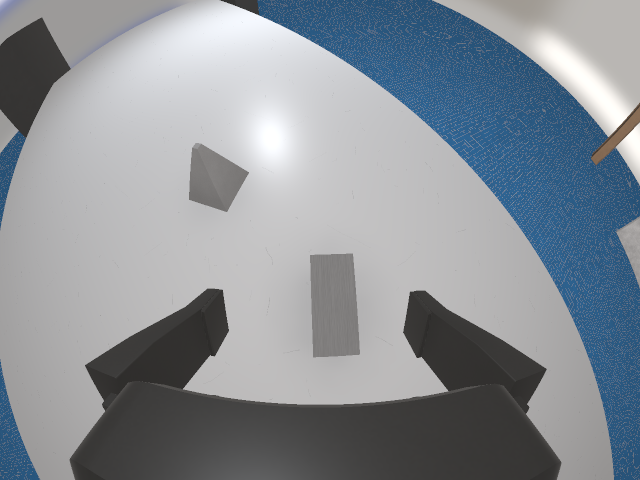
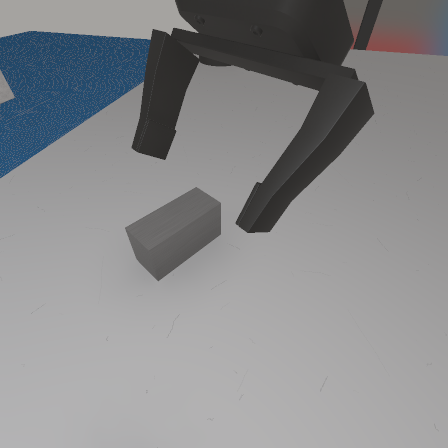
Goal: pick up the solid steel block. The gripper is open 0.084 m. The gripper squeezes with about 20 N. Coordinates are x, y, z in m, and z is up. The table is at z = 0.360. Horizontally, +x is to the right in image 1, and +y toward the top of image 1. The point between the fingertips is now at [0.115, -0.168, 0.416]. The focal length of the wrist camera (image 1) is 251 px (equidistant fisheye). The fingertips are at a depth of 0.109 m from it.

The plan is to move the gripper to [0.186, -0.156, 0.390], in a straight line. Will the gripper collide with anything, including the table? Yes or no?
Yes

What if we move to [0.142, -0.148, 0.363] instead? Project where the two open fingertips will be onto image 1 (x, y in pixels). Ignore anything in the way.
[294, 291] and [414, 290]

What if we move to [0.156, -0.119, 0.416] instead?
[315, 215] and [461, 219]
